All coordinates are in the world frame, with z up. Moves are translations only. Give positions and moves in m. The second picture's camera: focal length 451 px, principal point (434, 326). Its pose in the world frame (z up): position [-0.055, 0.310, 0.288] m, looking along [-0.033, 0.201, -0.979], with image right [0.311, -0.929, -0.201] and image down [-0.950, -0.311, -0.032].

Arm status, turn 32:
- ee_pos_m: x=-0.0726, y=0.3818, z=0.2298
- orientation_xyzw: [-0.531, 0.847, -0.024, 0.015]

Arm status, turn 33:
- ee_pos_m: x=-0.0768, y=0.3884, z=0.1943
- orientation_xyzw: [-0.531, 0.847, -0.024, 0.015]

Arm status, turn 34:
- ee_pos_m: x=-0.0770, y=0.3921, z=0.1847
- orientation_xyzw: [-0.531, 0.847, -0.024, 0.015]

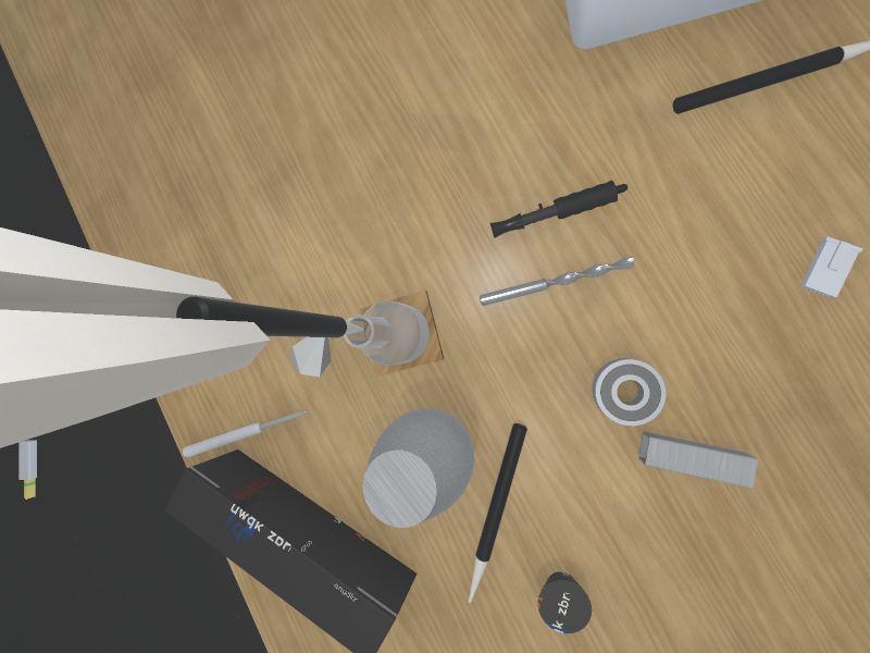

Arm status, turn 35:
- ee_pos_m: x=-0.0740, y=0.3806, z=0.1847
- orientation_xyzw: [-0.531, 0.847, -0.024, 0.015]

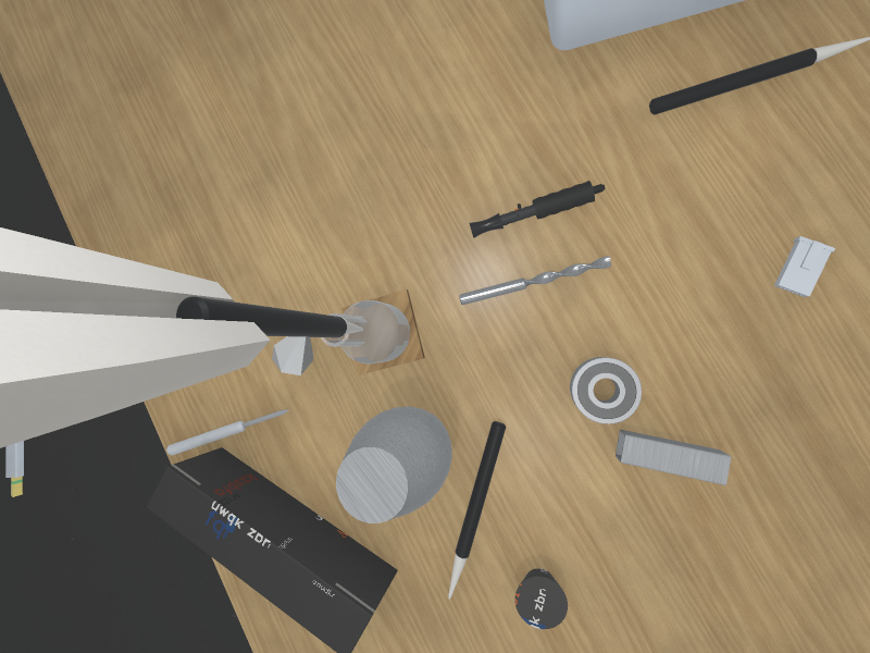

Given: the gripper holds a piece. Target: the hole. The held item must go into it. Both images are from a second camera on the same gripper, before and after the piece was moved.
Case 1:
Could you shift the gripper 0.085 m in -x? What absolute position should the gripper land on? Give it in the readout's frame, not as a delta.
x=-0.1590, y=0.3806, z=0.1847
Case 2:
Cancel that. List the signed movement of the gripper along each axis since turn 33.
x=0.0028, y=-0.0078, z=-0.0096
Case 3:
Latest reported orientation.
[-0.531, 0.847, -0.024, 0.015]
